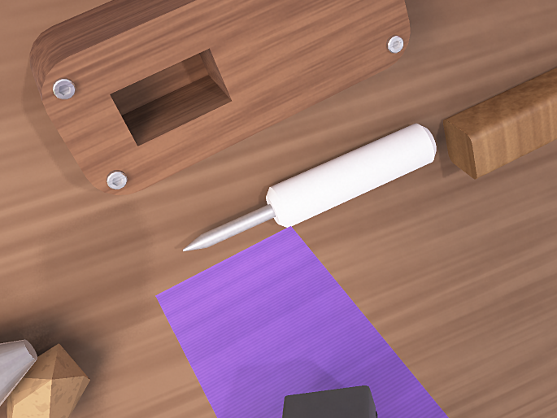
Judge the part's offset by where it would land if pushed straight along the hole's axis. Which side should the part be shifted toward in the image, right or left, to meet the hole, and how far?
Right, 7 mm
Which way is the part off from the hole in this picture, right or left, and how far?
Left, 7 mm
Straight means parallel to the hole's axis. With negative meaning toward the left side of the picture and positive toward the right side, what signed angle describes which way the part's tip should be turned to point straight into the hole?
+3°
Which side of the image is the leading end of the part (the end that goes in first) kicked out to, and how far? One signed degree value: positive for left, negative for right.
3°
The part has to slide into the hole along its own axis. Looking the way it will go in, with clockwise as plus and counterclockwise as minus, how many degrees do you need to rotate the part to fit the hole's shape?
-2°
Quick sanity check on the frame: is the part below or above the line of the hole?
Below
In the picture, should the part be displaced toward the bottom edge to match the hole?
No
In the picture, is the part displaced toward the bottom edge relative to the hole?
Yes
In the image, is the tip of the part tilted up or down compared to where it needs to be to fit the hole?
up
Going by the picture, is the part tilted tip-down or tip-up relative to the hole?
tip-up
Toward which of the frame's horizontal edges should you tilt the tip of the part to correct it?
Toward the bottom edge
